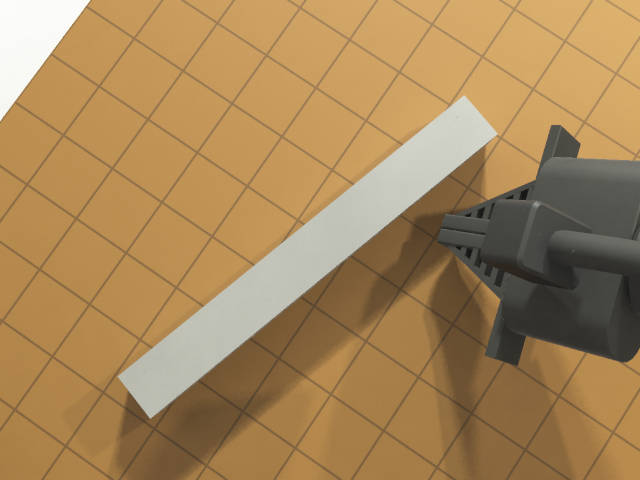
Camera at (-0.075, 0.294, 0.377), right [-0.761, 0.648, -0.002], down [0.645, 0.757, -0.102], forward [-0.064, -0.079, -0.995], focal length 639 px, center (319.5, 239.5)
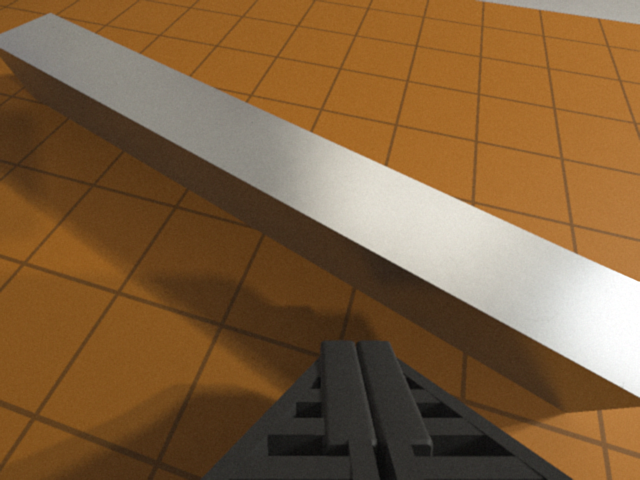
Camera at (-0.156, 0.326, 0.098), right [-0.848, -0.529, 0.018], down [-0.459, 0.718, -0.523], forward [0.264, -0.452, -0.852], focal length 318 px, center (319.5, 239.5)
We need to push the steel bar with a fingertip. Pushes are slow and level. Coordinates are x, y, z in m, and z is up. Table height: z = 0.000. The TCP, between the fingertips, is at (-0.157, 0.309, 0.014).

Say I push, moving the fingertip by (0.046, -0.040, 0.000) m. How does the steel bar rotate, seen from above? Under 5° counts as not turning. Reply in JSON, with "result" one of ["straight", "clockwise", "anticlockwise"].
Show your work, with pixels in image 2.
The push goes from (354, 370) to (292, 189).
In image 2, it goes mostly up.
The center of mass is at (244, 163).
The push's line passes right of the center of mass.
Pushing up, right of the center of mass, turns it counterclockwise.
Answer: {"result": "anticlockwise"}

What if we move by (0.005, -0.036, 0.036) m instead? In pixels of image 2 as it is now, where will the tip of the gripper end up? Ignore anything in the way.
(433, 170)

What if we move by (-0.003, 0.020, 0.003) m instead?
(322, 465)
